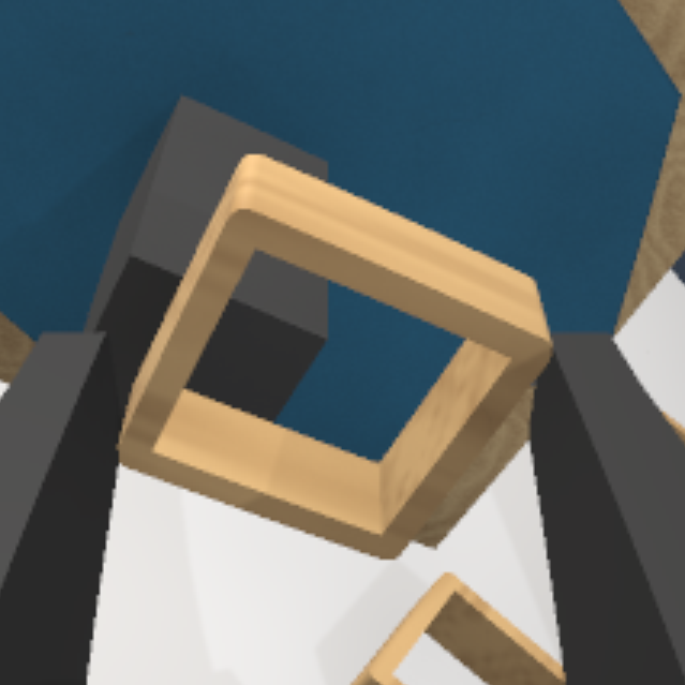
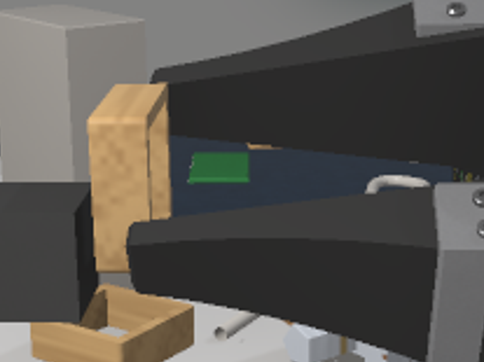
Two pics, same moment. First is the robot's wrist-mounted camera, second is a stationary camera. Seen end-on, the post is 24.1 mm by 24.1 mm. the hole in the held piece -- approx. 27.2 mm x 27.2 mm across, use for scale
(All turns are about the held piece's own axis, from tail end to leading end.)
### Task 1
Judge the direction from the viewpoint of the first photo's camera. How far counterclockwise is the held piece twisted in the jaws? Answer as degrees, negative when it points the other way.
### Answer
-26
